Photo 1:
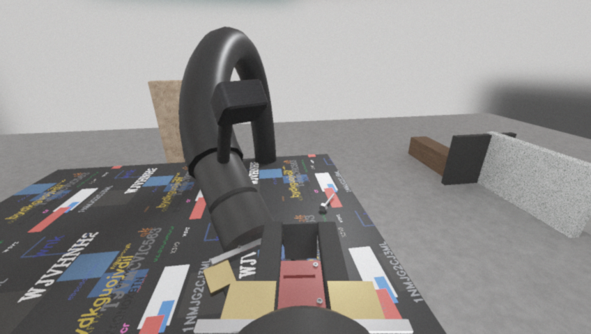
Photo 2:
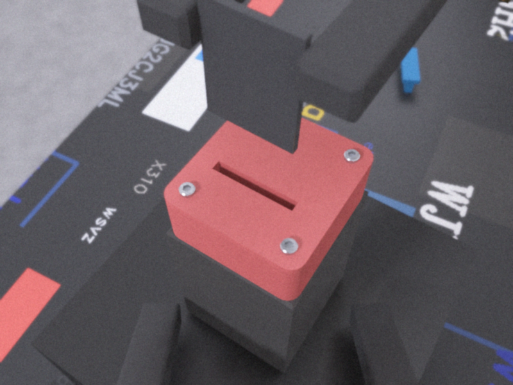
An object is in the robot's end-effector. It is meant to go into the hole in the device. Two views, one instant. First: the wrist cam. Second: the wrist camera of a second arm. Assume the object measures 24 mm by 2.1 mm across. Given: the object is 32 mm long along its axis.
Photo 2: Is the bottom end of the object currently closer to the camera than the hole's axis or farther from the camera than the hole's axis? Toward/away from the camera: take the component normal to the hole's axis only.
Farther
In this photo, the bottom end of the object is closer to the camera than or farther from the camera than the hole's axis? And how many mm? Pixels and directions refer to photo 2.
Farther, 1.6 mm
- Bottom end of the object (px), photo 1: [301, 258]
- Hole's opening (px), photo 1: [299, 276]
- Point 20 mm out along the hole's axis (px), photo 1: [299, 256]
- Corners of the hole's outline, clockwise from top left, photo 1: [283, 275], [315, 274], [315, 277], [283, 278]
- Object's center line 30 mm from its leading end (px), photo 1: [299, 225]
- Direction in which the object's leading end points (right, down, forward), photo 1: [0.03, 0.91, 0.41]
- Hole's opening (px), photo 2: [254, 185]
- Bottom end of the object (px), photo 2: [251, 129]
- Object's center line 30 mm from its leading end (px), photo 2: [252, 21]
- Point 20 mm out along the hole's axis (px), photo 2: [253, 134]
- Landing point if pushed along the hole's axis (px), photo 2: [252, 180]
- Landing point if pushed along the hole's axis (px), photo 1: [301, 277]
